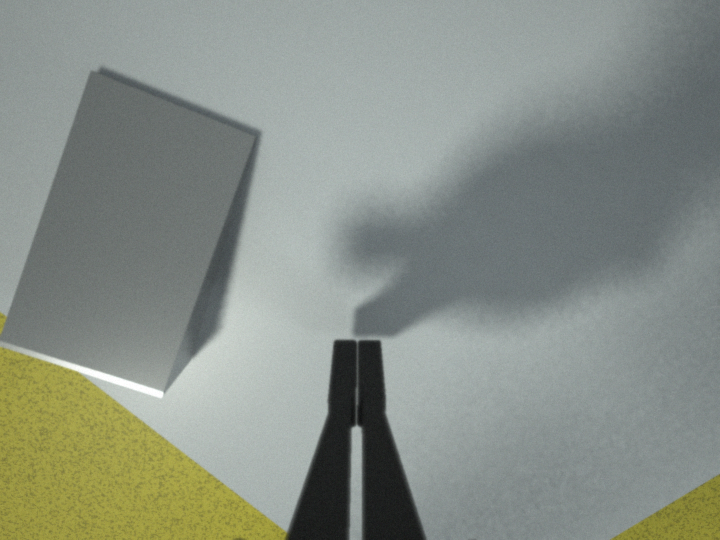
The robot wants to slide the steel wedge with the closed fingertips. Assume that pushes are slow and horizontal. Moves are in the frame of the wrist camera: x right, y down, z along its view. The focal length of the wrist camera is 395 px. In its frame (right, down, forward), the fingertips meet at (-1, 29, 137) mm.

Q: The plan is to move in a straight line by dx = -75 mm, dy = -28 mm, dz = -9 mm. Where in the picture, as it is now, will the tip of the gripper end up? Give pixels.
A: (126, 273)

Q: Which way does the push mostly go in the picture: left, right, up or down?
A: left

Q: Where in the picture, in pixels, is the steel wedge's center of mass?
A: (129, 267)

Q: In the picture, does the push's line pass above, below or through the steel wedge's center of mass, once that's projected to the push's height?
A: Through it

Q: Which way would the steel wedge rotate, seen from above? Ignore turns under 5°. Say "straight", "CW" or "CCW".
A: straight
